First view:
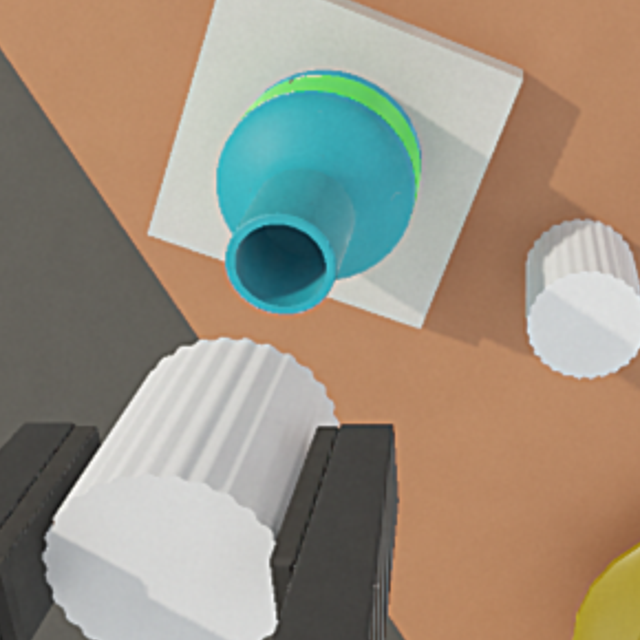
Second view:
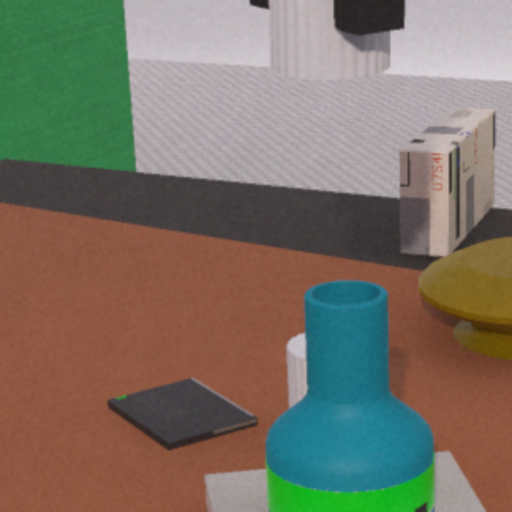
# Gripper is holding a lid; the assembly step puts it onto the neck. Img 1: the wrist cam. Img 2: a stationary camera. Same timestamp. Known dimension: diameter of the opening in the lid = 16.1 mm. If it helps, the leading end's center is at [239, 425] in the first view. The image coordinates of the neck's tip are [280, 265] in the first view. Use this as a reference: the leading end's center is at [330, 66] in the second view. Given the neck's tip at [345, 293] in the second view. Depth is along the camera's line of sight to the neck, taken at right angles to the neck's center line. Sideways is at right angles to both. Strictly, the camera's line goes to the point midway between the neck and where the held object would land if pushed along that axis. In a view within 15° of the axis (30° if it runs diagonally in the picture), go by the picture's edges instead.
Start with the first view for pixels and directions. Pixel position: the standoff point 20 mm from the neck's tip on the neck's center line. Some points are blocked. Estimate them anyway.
[249, 331]
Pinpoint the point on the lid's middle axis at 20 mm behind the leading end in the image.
[181, 545]
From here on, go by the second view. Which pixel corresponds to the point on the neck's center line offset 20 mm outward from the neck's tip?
[343, 188]
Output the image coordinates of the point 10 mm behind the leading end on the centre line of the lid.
[329, 10]
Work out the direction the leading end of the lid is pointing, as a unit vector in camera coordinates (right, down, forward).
[0.03, 0.92, 0.40]
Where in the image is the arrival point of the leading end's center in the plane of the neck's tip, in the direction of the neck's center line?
[335, 288]
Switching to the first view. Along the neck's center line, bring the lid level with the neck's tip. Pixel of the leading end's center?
[305, 266]
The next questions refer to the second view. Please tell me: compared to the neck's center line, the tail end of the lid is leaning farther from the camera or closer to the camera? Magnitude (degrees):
closer, 2°
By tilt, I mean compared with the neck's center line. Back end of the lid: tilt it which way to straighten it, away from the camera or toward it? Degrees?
Away from the camera, 2°
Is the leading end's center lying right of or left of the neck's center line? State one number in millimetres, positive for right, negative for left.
-1.8
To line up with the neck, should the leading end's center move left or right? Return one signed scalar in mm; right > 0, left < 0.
1.8
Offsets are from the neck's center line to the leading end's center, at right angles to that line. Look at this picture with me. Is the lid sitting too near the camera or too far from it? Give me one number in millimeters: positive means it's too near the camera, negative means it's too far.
-3.0 mm
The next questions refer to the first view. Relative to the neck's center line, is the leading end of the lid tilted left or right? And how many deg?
right, 2°
